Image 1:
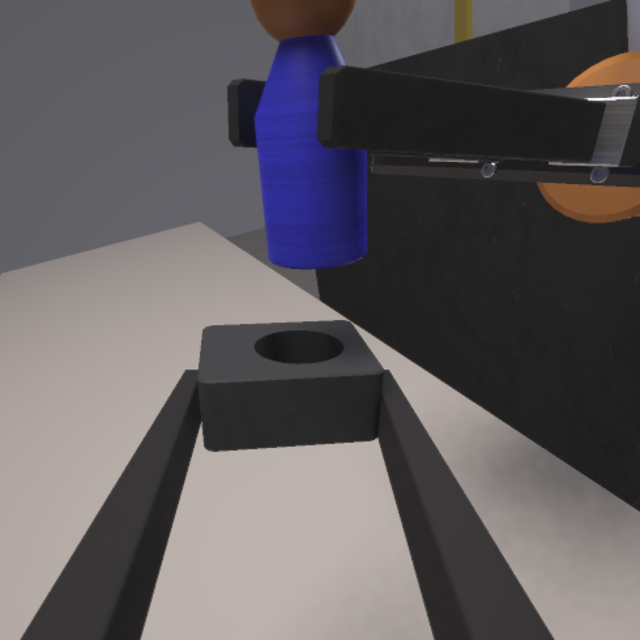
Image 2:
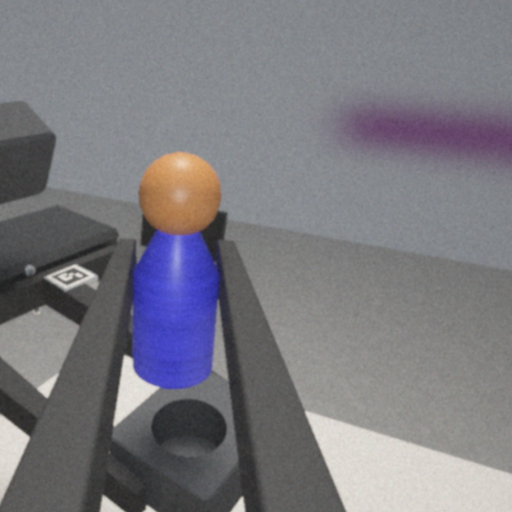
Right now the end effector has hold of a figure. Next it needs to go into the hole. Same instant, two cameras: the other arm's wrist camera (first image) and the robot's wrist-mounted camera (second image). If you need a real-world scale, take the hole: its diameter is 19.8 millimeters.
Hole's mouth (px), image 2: (189, 425)
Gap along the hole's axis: 20.1 mm
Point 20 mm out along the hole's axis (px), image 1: (299, 253)
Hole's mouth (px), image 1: (299, 345)

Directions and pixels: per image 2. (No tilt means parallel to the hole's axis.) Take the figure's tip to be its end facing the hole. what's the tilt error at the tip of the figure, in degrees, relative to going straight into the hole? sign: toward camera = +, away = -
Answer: +5°

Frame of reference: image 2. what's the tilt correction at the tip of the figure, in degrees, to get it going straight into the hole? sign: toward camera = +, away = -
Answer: -5°
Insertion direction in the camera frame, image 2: [-0.02, 0.89, 0.45]
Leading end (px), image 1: (317, 256)
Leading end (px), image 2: (172, 365)
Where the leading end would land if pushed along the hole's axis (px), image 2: (171, 426)
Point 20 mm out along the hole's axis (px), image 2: (191, 365)
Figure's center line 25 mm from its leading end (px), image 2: (176, 270)

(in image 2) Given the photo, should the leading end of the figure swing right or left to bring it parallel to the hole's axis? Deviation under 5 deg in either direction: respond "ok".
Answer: ok
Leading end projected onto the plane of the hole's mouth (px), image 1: (314, 351)

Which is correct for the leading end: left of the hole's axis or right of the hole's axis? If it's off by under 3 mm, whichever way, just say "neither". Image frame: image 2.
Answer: Left

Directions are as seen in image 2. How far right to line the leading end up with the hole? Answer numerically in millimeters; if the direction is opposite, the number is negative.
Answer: +4.5
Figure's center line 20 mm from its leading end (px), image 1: (311, 142)
